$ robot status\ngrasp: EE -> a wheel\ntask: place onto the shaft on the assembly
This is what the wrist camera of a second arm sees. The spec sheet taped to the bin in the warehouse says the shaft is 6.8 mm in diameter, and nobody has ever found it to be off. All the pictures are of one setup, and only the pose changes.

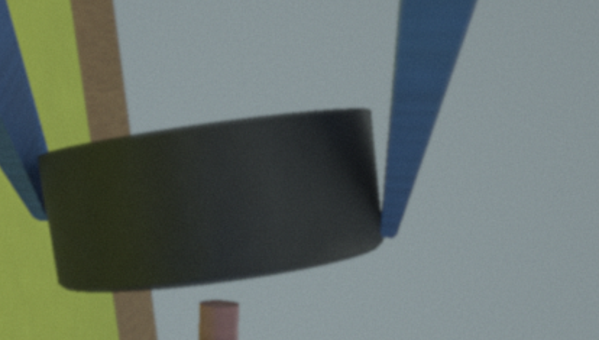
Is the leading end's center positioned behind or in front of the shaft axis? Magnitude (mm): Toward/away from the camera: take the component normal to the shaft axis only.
in front, 1.4 mm
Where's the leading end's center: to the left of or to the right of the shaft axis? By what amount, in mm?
left, 0.2 mm
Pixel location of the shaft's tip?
(219, 303)
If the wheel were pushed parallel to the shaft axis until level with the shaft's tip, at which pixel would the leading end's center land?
(218, 305)
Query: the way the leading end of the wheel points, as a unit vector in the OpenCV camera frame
[0.13, 0.98, 0.15]

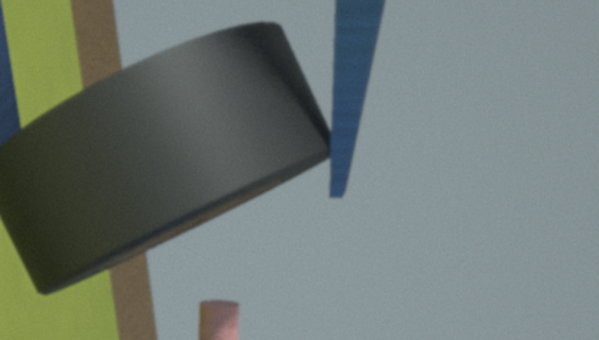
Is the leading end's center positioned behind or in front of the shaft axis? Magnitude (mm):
in front, 2.5 mm
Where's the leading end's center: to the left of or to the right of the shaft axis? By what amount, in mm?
left, 5.3 mm
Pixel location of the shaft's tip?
(219, 303)
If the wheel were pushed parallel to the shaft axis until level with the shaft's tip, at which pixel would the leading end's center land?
(187, 305)
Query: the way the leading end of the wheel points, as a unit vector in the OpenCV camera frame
[0.44, 0.90, 0.06]

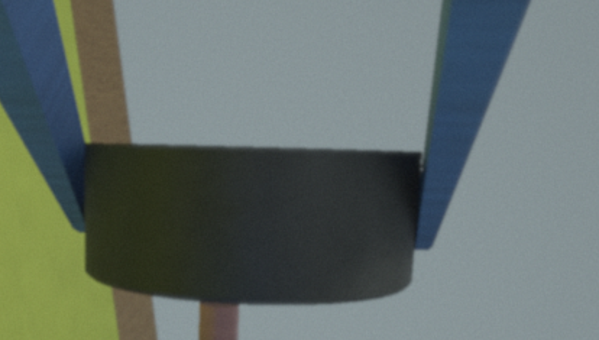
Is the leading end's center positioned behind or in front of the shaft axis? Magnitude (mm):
in front, 0.8 mm
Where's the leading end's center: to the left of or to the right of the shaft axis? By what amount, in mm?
right, 4.2 mm
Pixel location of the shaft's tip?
(219, 303)
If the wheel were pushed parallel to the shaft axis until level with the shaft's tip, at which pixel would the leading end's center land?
(244, 305)
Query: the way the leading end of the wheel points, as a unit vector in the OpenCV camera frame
[-0.03, 0.98, 0.20]

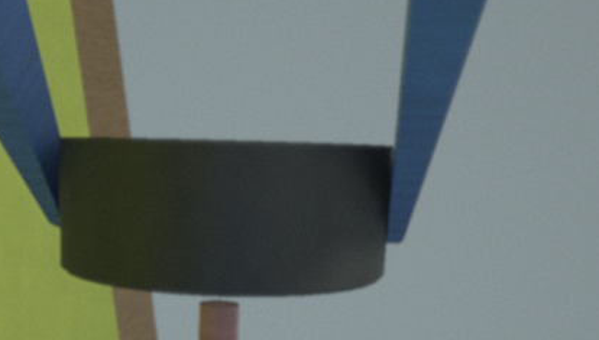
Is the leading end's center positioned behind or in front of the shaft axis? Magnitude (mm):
0.0 mm
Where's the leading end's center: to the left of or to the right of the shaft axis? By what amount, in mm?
0.0 mm
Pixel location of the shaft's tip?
(219, 303)
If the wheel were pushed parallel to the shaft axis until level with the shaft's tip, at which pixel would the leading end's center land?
(219, 303)
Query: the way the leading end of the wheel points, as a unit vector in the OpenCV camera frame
[-0.03, 0.98, 0.20]

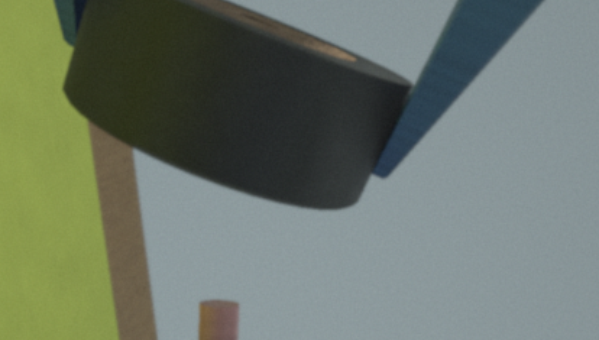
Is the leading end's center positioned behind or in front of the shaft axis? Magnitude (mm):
behind, 6.6 mm
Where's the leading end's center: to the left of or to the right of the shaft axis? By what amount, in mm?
left, 2.0 mm
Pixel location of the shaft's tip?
(219, 303)
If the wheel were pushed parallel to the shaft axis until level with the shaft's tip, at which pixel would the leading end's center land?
(207, 295)
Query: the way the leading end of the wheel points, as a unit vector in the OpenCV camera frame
[-0.34, 0.85, 0.40]

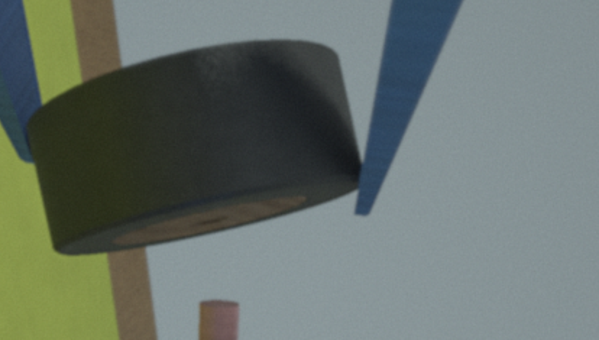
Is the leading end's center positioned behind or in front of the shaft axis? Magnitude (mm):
behind, 2.9 mm
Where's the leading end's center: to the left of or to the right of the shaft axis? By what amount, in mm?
left, 2.1 mm
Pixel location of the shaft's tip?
(219, 303)
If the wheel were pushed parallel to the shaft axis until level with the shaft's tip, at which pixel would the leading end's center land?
(206, 299)
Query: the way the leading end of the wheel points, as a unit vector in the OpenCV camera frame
[0.21, 0.98, 0.00]

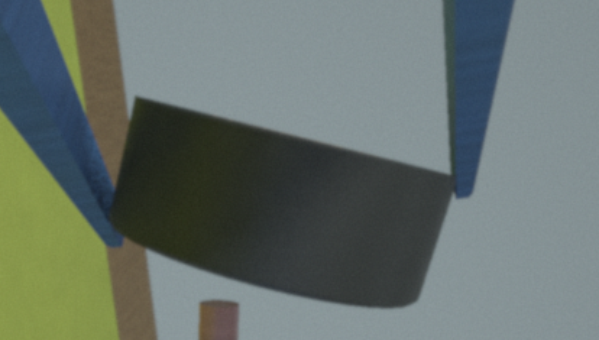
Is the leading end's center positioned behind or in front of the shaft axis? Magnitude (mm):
behind, 2.4 mm
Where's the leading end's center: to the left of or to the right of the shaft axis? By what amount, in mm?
right, 6.7 mm
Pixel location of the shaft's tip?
(219, 303)
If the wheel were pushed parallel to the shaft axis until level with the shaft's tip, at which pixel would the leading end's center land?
(259, 302)
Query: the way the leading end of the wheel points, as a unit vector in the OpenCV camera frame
[-0.24, 0.94, 0.24]

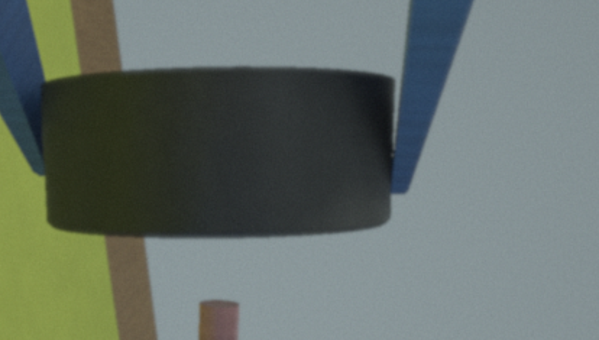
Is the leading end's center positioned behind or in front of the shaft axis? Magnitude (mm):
in front, 5.6 mm
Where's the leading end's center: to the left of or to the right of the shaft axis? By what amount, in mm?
left, 0.8 mm
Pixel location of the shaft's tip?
(219, 303)
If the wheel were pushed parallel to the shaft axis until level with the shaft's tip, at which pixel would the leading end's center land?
(214, 310)
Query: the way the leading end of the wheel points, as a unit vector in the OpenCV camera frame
[0.01, 0.98, 0.18]
